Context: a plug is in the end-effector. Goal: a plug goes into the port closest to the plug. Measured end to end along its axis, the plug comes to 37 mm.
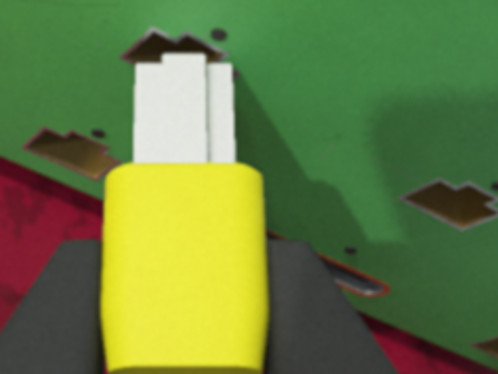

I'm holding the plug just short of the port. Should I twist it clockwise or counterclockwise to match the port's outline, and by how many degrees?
Clockwise, 32 degrees.
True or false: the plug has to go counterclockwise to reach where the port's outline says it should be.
False.
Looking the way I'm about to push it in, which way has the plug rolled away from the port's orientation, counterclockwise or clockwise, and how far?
Counterclockwise, 32°.
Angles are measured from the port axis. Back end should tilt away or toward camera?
toward
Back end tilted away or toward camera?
away
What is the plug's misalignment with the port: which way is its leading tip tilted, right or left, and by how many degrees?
Left, 9 degrees
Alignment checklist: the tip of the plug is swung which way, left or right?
left
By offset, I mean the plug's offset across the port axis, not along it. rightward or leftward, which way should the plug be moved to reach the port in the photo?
leftward
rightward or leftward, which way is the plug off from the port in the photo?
rightward
